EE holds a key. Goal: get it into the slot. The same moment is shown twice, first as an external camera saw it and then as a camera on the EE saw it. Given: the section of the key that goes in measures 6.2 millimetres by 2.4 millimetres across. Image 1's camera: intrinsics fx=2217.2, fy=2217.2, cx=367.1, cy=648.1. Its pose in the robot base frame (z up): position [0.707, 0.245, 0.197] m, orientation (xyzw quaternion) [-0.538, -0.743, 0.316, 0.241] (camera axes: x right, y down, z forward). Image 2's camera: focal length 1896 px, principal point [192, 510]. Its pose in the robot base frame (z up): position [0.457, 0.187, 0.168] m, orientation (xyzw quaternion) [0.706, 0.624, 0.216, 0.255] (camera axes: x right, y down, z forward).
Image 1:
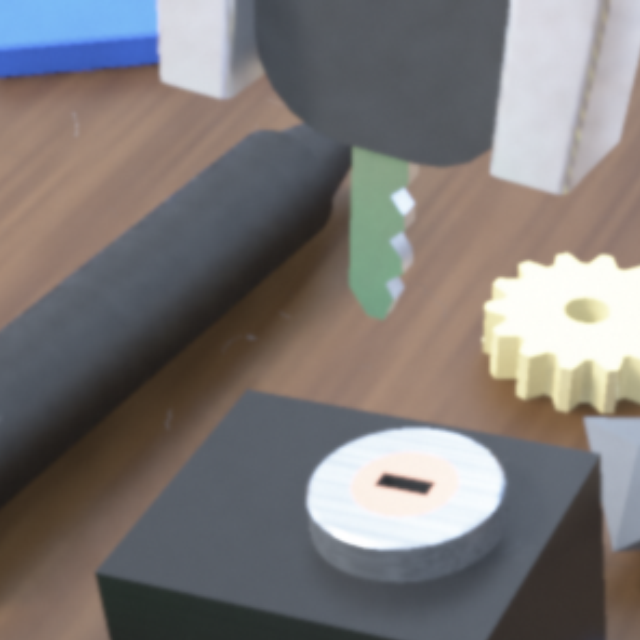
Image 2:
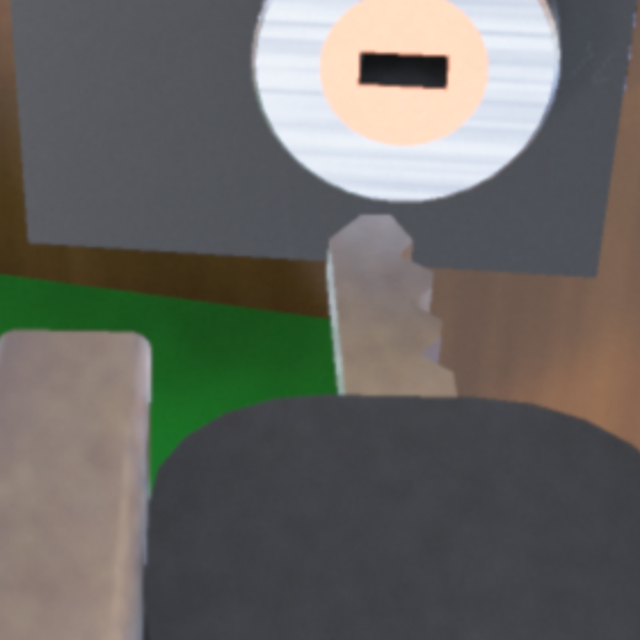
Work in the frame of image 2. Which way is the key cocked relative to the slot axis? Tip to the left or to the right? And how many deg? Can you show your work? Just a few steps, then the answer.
Tip at [374, 231]
30 mm back along its center line: [416, 538]
If it were straight, that would be at [338, 531]
The difference has a component of 77.9 px to the right
At about 19.56 px/mm, that's 77.9 / 19.56 = 4.0 mm
Its rear end leans asin(4.0 / 30) = 8° that way, so its tip points to the left
Answer: 8 deg left
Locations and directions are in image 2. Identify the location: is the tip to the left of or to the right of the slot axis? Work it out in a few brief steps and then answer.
Tip at [374, 231], slot at [403, 70]
Gap along the axis ≈ 22.5 mm
Pushed straight in, it lands at [393, 72]
Its miss has a component of 9.7 px to the left
Scale that way ≈ 13.82 px/mm
Offset = 9.7 / 13.82 = 0.7 mm
Answer: Left
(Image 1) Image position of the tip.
[380, 311]
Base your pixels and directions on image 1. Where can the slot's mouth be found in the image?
[404, 484]
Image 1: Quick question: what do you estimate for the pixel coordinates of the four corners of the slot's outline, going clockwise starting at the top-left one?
[383, 472], [436, 482], [426, 496], [373, 485]
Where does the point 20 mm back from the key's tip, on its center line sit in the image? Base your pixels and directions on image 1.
[386, 145]
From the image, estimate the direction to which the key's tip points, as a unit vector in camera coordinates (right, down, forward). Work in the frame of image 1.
[-0.02, 0.72, 0.69]
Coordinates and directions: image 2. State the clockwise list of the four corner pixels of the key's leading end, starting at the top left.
[361, 214], [390, 215], [387, 248], [358, 247]
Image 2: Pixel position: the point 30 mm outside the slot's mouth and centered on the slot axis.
[379, 292]
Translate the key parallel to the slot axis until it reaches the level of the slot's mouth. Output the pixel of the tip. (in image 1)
[398, 484]
